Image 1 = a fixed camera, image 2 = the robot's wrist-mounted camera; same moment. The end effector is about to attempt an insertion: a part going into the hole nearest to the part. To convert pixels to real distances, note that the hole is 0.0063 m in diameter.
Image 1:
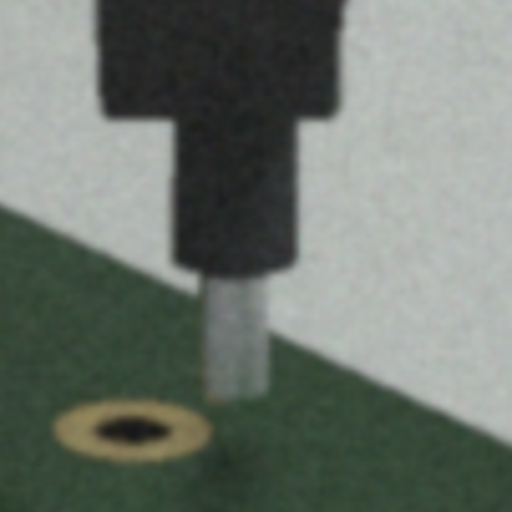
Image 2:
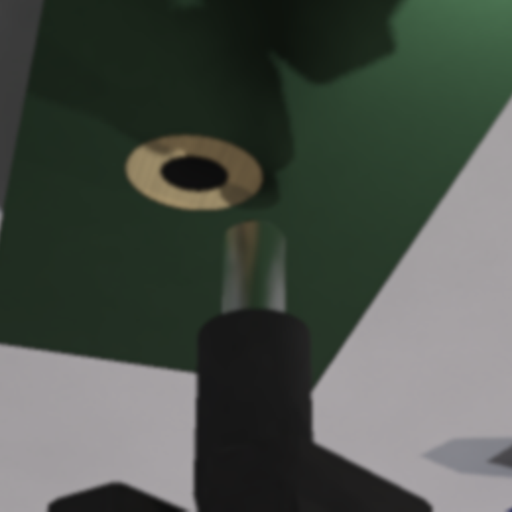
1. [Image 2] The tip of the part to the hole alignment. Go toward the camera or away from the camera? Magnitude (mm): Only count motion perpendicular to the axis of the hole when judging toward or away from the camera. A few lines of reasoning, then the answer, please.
Image 2: tip at (254, 231), hole at (194, 173)
Image 1: tip at (232, 399), hole at (132, 431)
Let g be the gap along the axis, d the offset away from image 2's camera, and s the offset to the right in image 2
s ≈ 5.9 mm
In image 2 it looks 4.7 mm out along the axis: 0.85 g + 0.53 d - 0.01 s = 4.7
In image 1 it looks 2.6 mm out along the axis: 0.93 g - 0.25 d + 0.27 s = 2.6
Solving: g = 2.4 mm, d = 5.1 mm
=> toward, 5.1 mm
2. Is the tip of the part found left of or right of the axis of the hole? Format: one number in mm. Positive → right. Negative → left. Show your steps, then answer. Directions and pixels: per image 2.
Tip at (254, 231), hole at (194, 173)
Gap along the axis ≈ 2.5 mm
Pushed straight in, it lands at (255, 208)
Its miss has a component of 64.6 px right
Scale that way ≈ 10.97 px/mm
Offset = 64.6 / 10.97 = 5.9 mm
=> 5.9
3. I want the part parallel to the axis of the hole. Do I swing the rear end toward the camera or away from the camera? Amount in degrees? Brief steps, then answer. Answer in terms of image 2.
If it were straight, the part would be seen about 60° from end-on
It's seen about 56° from end-on
Its rear end leans 60 - 56 = 4° toward the camera, so its tip points away from the camera
=> away, 4°
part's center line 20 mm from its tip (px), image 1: (235, 148)
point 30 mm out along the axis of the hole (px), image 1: (138, 63)
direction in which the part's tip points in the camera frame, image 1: [0.02, 0.96, 0.29]
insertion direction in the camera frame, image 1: [0.02, 0.92, 0.38]
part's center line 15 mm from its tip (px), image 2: (254, 379)
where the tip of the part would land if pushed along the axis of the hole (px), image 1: (232, 428)
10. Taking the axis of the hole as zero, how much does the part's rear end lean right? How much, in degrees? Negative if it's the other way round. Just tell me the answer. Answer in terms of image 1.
-1
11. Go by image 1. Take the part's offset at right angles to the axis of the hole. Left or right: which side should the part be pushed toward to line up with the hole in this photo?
left
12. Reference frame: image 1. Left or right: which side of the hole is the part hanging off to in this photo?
right
